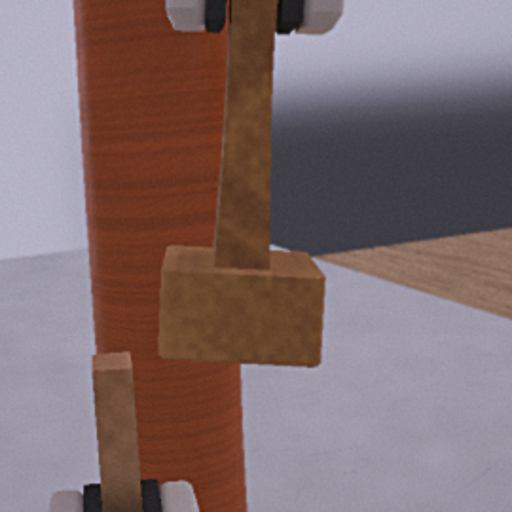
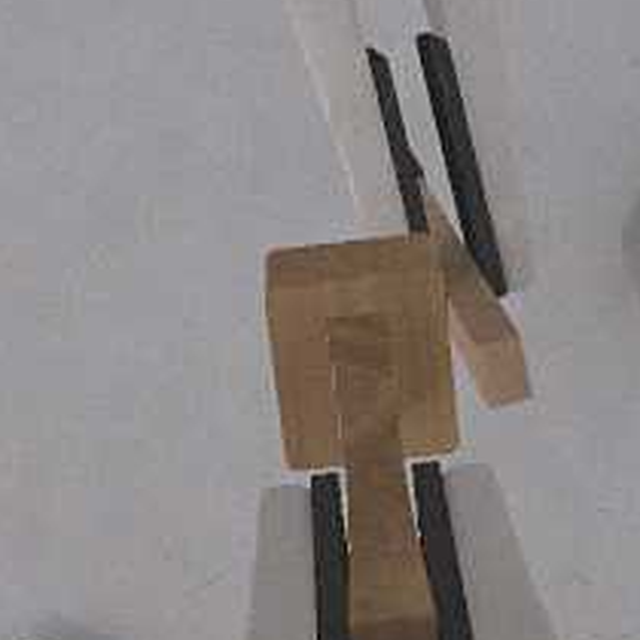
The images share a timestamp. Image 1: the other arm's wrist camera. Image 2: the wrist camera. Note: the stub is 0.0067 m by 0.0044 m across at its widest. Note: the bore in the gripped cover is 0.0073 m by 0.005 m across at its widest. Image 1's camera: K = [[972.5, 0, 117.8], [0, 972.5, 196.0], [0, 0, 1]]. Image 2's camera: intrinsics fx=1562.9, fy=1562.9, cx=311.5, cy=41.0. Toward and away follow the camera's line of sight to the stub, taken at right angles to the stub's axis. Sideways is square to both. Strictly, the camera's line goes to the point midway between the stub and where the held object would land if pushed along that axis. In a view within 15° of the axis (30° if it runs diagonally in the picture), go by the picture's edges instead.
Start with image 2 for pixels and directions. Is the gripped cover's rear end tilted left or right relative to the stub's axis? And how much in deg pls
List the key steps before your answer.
Leading end at [358, 328]
30 mm back along its center line: [380, 515]
If it were straight, that would be at [422, 496]
The difference has a component of 46.5 px left
At about 13.82 px/mm, that's 46.5 / 13.82 = 3.4 mm
Its rear end leans asin(3.4 / 30) = 7° that way, so its leading end points right
Answer: Left, 7°
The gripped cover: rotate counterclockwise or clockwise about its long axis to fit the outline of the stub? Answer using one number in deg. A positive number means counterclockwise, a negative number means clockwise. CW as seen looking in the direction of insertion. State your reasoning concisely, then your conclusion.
Across its leading end, its midline runs from [275, 337] to [441, 318]
Matched to the stub, that would run from [276, 346] to [440, 310]
So it's rolled about 6° clockwise
Answer: 6
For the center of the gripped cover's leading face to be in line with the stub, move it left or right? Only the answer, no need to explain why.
Right
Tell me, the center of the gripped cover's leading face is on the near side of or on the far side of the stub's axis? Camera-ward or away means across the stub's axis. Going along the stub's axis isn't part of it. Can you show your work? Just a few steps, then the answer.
Image 2: leading end at [358, 328], stub at [504, 372]
Image 1: leading end at [235, 342], stub at [111, 361]
Let g be the gap along the axis, d the offset away from image 2's camera, and s the offset to the right in image 2
s ≈ -10.5 mm
In image 2 it looks -9.7 mm out along the axis: 0.48 g + 0.87 d + 0.06 s = -9.7
In image 1 it looks 0.9 mm out along the axis: 0.96 g + 0.27 d - 0.06 s = 0.9
Solving: g = 3.8 mm, d = -12.5 mm
Answer: Near side
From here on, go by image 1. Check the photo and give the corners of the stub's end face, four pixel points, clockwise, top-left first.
[91, 354], [129, 351], [132, 368], [91, 371]
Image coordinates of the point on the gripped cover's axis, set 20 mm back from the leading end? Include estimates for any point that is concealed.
[245, 146]
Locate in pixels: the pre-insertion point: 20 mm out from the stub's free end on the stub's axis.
[98, 184]
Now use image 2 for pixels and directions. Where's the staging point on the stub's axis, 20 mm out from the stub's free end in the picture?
[563, 476]
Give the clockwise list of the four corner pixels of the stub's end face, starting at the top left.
[475, 347], [520, 335], [533, 397], [489, 409]
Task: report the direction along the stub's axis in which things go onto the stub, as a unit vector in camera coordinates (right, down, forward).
[-0.13, -0.23, 0.97]
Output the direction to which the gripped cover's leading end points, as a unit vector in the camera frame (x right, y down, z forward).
[-0.02, -0.28, 0.96]
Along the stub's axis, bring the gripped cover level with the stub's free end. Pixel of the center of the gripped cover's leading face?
[352, 311]
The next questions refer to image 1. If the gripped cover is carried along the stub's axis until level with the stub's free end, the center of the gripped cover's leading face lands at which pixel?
[238, 379]
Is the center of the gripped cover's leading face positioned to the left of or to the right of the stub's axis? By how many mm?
Right, 13.4 mm
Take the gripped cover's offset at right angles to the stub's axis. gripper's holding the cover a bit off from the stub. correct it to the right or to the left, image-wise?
to the left
